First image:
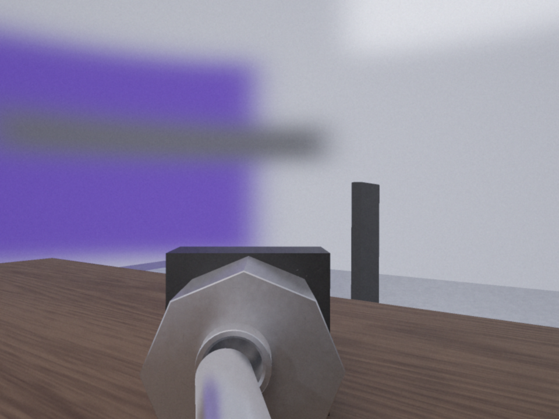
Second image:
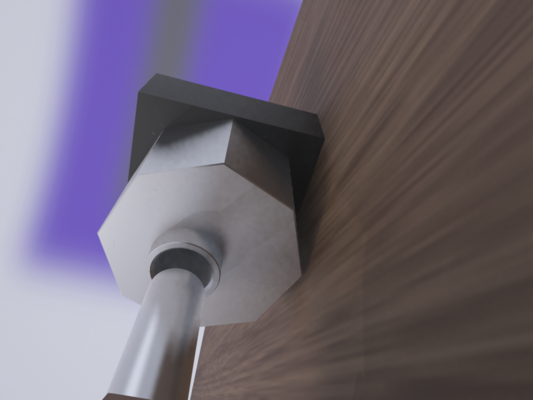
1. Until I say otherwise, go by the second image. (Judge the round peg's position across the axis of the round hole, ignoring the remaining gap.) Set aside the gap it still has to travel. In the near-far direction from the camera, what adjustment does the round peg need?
Move it nearer the camera.
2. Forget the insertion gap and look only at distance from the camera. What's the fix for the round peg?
Move it toward the camera.
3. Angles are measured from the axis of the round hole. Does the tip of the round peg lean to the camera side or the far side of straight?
It leans to the far side, by 10°.
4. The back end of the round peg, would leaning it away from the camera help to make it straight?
Yes
